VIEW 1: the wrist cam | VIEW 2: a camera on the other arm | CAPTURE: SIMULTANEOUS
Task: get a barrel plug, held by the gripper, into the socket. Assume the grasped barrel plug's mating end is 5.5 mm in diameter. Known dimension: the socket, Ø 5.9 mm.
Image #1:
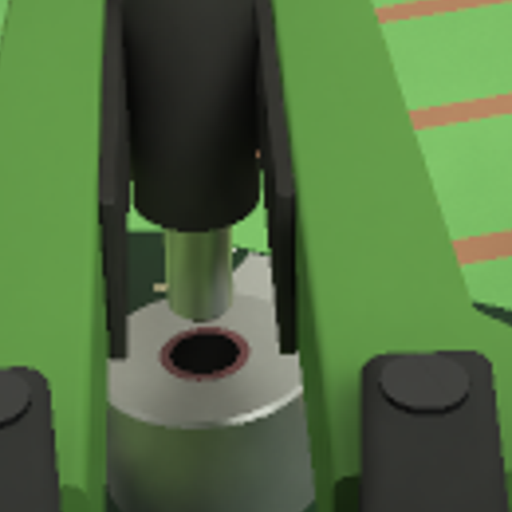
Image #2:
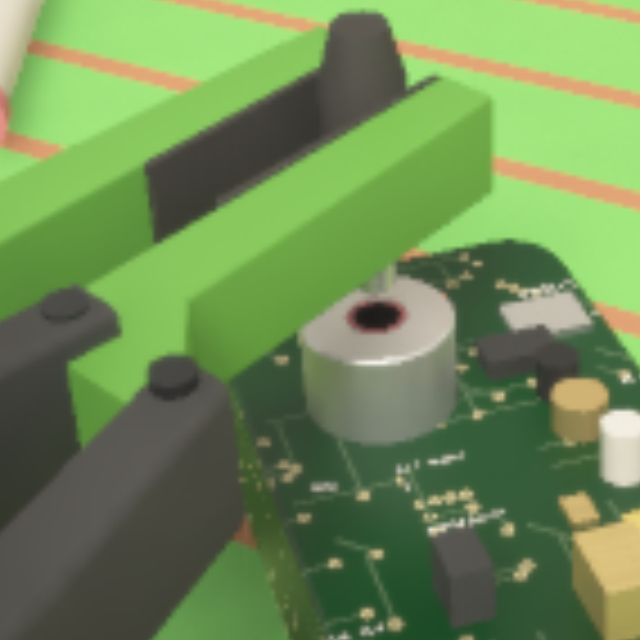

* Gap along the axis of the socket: 4.5 mm
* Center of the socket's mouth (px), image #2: (376, 316)
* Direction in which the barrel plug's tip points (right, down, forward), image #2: [0.05, 0.86, 0.51]
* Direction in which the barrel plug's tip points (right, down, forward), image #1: [0.06, 0.88, 0.46]
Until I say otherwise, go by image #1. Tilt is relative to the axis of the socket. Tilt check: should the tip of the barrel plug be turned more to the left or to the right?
right
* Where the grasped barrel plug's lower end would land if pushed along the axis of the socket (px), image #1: (205, 353)
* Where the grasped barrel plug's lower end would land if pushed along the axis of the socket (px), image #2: (376, 316)
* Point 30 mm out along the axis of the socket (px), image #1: (173, 33)
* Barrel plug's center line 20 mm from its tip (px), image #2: (366, 144)
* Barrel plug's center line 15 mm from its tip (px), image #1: (194, 153)
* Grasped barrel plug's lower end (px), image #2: (374, 285)
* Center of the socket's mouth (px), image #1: (204, 353)
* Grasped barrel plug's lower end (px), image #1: (201, 308)
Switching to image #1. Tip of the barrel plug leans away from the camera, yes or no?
Yes
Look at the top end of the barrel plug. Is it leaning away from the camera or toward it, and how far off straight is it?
Toward the camera, 2 degrees
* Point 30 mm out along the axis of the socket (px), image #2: (361, 97)
